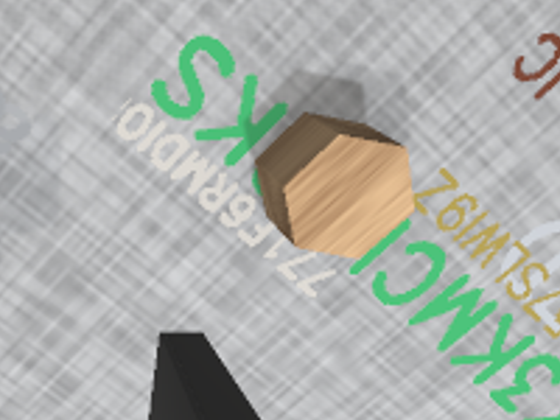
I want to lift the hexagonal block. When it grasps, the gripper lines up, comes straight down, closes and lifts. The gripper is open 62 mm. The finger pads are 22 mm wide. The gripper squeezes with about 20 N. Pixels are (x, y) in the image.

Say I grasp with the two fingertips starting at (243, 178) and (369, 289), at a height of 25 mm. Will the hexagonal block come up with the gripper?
Yes
